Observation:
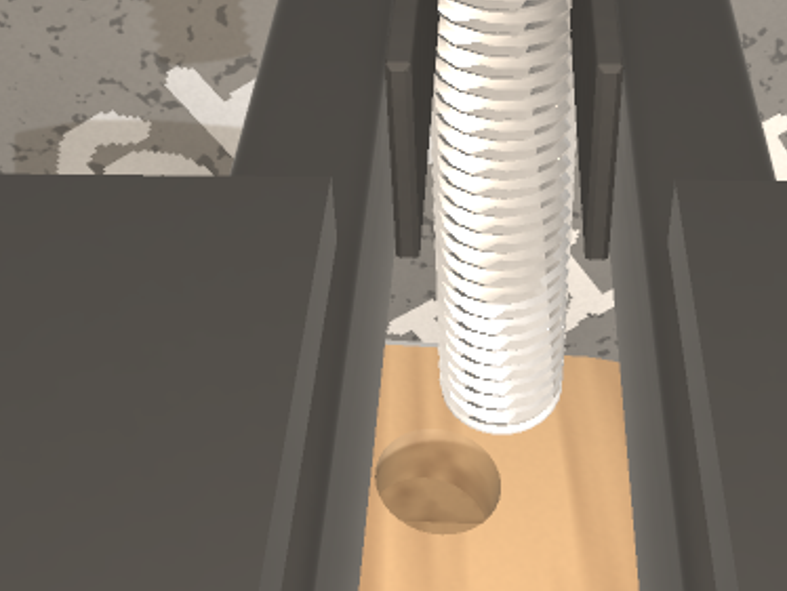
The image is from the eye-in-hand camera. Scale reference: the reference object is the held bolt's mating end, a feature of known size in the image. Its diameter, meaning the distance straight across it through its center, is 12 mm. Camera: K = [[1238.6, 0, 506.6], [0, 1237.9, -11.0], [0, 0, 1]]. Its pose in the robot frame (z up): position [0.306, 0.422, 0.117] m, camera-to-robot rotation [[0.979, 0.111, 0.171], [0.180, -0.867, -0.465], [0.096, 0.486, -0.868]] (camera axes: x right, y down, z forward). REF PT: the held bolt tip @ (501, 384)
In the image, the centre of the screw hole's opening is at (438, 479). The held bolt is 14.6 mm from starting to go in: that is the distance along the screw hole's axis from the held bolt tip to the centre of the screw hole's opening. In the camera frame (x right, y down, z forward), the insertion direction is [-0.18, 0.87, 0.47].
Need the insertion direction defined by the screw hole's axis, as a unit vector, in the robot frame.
[0.00, -1.00, 0.00]

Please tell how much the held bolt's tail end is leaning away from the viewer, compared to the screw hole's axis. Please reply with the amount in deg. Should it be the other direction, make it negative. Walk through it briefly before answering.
If it were straight, the held bolt would be seen about 45° from end-on
It's seen about 38° from end-on
Its tail end leans 45 - 38 = 7° toward the viewer, so its tip points away from the viewer
Answer: -7

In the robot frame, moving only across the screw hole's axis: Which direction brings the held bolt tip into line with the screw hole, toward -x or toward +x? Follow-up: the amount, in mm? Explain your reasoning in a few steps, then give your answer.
Move to the right ≈ -3.9 mm, along [0.97, 0.00, 0.25]
Move away from the viewer ≈ -0.1 mm, along [0.25, 0.00, -0.97]
x: -3.9 × 0.97 + -0.1 × 0.25 = -3.8 mm
Answer: -x, 3.8 mm

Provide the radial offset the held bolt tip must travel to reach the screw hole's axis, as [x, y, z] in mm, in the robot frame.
[-3.8, 0.0, -0.9]

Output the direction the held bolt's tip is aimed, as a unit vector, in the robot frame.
[0.18, -0.98, -0.09]

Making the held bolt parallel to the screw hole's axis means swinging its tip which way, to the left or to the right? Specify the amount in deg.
Left, 9°
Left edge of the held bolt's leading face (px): (442, 375)
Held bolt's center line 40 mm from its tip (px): (504, 54)
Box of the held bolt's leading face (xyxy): [441, 337, 561, 436]
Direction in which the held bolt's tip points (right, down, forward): [-0.01, 0.82, 0.57]
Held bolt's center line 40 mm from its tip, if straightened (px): (589, 30)
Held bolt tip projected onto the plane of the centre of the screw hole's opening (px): (475, 488)
